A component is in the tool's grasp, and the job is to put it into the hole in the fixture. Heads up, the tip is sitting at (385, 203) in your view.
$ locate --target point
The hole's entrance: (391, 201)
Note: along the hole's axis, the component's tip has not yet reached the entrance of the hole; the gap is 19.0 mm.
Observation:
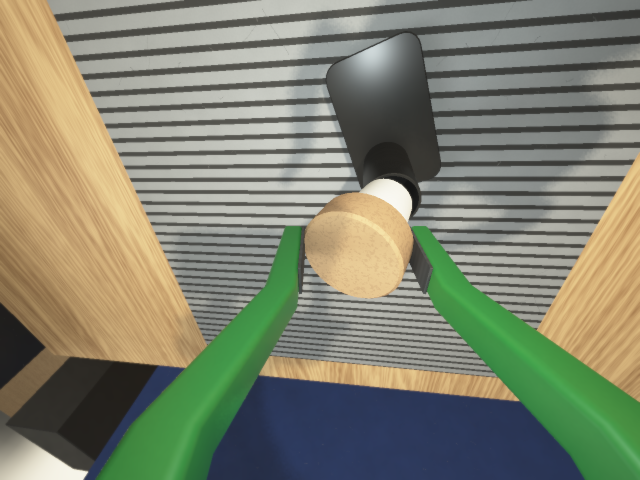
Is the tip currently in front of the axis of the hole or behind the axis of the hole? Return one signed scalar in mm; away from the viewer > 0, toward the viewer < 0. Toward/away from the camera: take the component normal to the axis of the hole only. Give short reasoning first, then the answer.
Tip at (385, 203), hole at (391, 201)
Gap along the axis ≈ 19.0 mm
Pushed straight in, it lands at (383, 184)
Its miss has a component of 17.3 px toward the viewer
Scale that way ≈ 1.91 px/mm
Offset = 17.3 / 1.91 = 9.1 mm
Answer: -9.1
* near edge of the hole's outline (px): (388, 176)
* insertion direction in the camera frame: [0.14, -0.56, 0.81]
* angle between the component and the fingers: 28°
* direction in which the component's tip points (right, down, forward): [0.47, -0.56, 0.69]
